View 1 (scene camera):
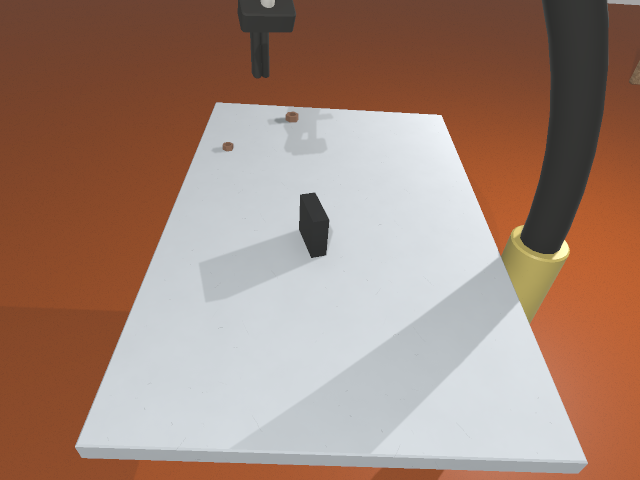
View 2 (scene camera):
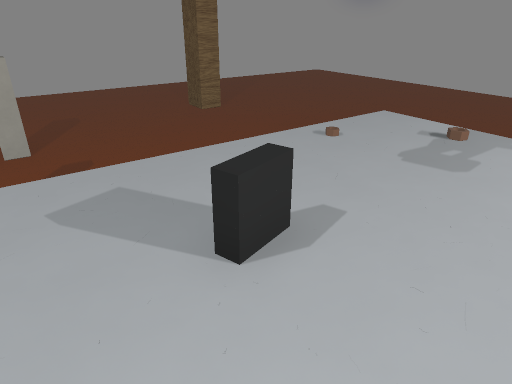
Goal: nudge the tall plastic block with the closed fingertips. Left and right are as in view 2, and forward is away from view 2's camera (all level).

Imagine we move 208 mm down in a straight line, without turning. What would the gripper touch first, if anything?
Nothing
